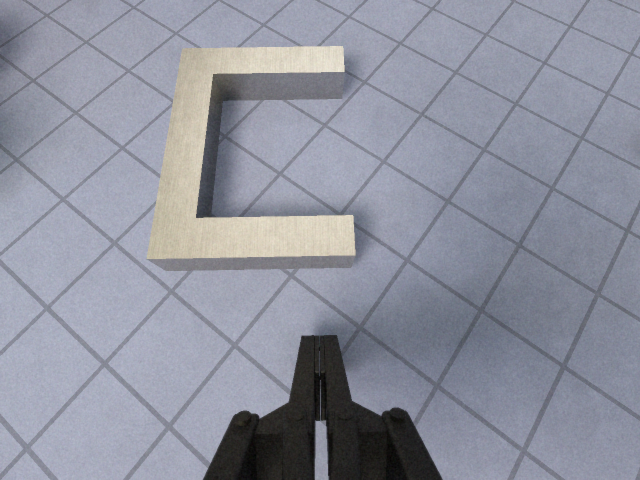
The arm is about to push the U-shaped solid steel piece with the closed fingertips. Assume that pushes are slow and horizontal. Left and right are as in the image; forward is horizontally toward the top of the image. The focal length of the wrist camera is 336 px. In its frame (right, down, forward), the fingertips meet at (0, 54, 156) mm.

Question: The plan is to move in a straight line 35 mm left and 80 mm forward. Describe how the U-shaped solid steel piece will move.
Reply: It slides along with almost no turn.

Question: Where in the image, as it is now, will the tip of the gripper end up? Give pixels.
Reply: (256, 200)

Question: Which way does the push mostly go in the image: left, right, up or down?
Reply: up

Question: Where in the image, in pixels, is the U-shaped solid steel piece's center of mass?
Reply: (239, 150)

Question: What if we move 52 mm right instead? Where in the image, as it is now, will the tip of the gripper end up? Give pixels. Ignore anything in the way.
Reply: (432, 355)

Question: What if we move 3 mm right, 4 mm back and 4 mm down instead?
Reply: (326, 365)
